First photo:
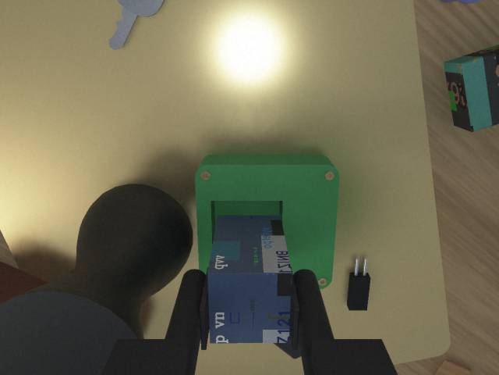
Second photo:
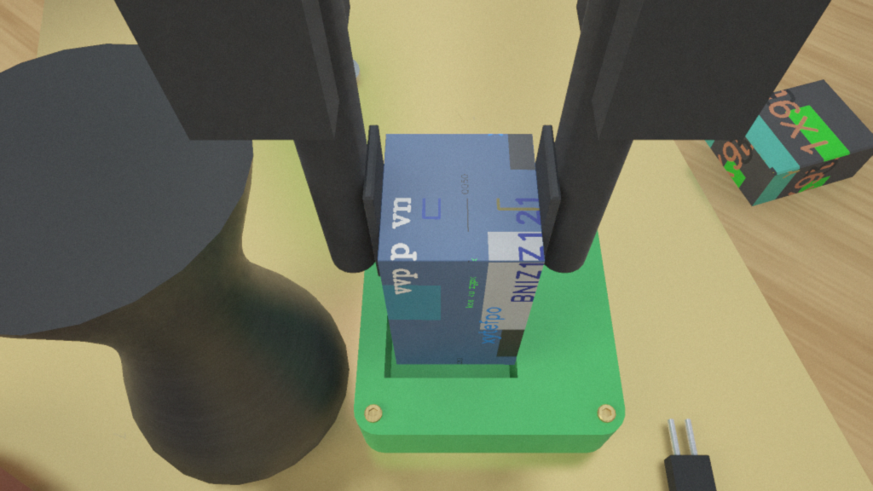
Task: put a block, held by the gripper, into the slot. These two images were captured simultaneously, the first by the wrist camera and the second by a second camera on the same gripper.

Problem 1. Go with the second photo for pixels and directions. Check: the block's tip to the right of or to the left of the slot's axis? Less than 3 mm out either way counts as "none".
none
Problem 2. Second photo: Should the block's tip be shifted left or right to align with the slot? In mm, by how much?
1.3 mm left
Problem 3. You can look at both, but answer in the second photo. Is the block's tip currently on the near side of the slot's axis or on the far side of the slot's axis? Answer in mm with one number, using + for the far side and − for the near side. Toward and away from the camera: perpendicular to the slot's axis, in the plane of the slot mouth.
-1.8
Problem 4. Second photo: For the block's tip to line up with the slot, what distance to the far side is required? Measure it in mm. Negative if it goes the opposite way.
+1.8
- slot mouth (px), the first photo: [246, 233]
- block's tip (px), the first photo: [249, 243]
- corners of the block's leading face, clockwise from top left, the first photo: [217, 215], [280, 215], [279, 270], [219, 270]
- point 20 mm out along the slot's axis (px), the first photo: [246, 251]
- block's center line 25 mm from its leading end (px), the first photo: [249, 268]
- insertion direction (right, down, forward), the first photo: [0.00, -0.32, 0.95]
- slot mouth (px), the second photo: [450, 316]
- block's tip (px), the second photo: [455, 311]
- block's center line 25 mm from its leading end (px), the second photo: [456, 268]
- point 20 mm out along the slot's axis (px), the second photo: [451, 285]
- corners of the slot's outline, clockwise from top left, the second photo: [390, 261], [510, 261], [517, 378], [383, 378]
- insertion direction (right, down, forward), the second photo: [0.00, 0.52, 0.86]
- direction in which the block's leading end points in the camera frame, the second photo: [0.00, 0.51, 0.86]
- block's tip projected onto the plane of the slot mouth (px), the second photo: [454, 322]
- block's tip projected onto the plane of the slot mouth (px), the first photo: [249, 236]
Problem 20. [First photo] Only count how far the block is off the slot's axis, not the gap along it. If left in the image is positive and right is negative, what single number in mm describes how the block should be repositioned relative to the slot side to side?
+1.2 mm
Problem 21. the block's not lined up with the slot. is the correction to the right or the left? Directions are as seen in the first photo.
to the left
